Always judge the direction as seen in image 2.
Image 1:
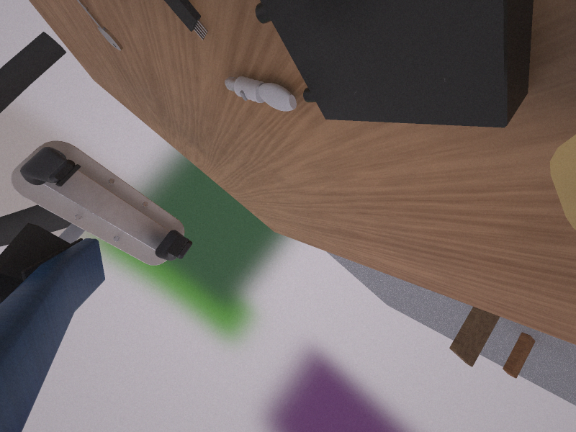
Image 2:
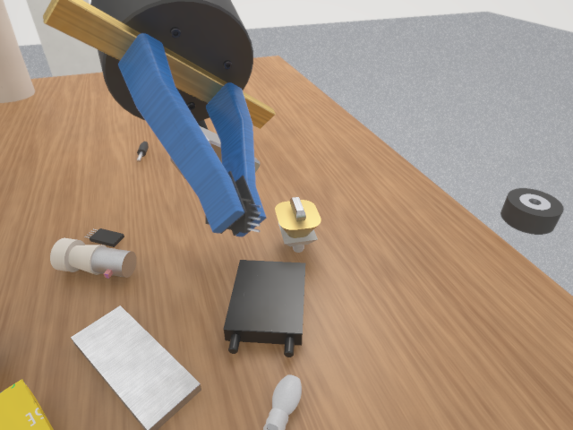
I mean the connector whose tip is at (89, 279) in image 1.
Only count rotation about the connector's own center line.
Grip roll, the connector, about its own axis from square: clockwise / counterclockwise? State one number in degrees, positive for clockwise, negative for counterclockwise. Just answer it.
-16.0

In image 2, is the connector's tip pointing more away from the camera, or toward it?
toward
